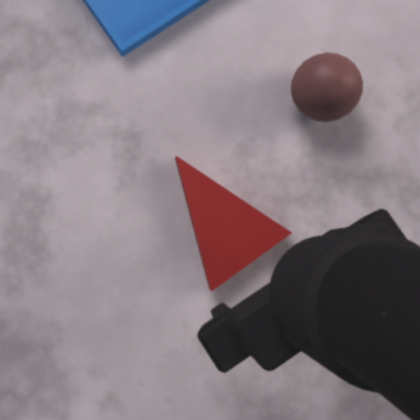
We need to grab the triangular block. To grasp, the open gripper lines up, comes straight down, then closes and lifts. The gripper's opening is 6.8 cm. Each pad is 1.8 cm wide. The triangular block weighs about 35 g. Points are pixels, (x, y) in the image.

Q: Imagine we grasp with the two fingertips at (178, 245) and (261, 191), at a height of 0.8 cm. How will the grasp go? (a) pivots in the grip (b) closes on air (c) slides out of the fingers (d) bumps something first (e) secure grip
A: e
